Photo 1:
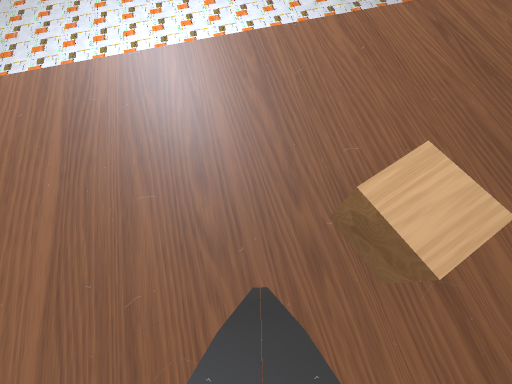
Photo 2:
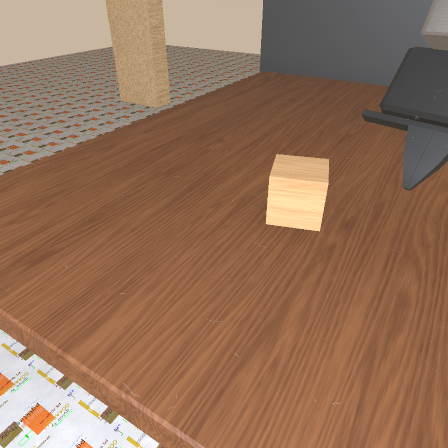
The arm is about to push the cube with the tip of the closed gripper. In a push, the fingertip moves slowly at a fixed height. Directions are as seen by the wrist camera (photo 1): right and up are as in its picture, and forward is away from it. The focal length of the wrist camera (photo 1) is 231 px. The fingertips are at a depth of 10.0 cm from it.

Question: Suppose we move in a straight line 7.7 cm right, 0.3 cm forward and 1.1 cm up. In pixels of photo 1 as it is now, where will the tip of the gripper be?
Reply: (432, 263)

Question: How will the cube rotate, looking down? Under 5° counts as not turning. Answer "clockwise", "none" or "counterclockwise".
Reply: counterclockwise

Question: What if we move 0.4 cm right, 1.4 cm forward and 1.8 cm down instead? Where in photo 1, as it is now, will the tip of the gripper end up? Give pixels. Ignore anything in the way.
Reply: (267, 315)

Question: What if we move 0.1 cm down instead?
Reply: (260, 293)

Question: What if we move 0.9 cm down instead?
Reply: (260, 310)

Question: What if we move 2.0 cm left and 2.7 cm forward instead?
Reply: (222, 269)

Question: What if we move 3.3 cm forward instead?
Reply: (259, 266)

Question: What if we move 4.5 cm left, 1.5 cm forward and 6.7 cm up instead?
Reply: (168, 142)

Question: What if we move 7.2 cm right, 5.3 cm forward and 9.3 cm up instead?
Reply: (367, 116)
